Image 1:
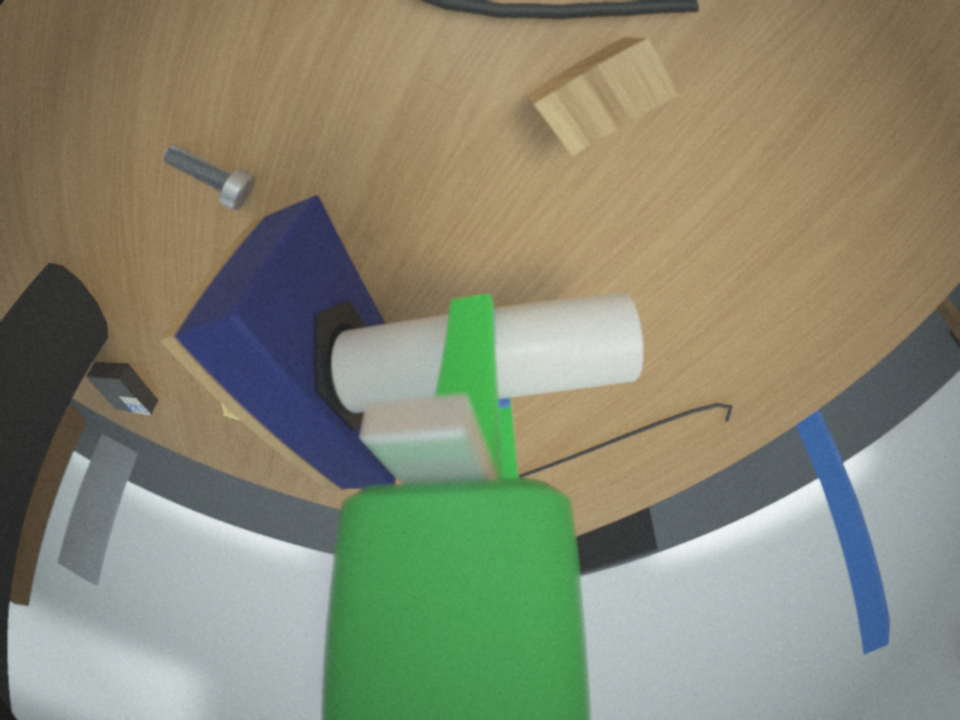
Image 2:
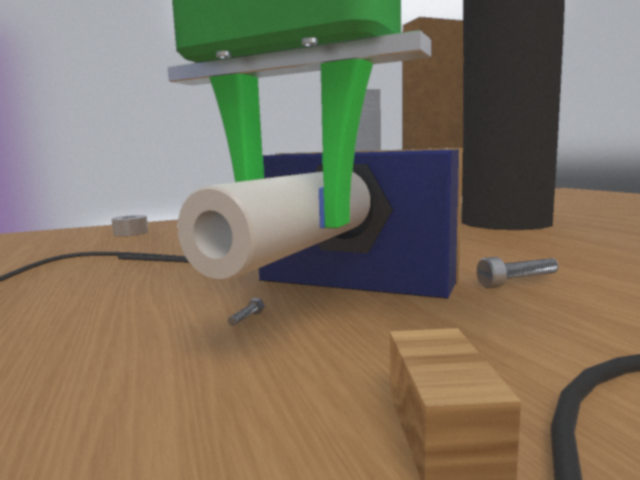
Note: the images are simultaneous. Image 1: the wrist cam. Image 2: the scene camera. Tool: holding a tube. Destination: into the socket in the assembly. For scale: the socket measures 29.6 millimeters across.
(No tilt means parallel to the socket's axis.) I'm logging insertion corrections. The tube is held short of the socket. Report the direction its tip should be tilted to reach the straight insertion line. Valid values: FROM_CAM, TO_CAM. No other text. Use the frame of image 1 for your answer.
FROM_CAM

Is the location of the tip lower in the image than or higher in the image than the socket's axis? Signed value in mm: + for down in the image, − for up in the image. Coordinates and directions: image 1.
+3

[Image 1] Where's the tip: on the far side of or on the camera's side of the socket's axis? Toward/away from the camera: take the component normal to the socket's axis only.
camera's side

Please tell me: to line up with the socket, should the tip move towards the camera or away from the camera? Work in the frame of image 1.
away

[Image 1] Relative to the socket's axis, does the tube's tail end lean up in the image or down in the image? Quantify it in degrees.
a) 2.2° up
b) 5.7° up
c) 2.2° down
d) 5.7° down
c

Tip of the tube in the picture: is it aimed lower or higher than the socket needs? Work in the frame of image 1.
higher
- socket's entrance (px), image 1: (351, 363)
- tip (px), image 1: (353, 371)
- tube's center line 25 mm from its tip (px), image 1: (420, 363)
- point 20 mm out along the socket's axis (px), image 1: (401, 354)
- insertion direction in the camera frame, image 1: [-0.98, 0.16, 0.15]
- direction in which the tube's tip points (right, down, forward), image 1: [-0.99, 0.13, 0.11]
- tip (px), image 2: (341, 200)
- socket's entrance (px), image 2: (343, 208)
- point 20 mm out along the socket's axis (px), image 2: (326, 214)
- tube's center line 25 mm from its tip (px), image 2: (317, 206)
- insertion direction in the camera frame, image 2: [0.39, -0.19, 0.90]
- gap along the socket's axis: 2 mm
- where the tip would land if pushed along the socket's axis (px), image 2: (343, 199)
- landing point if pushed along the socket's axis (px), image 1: (348, 372)
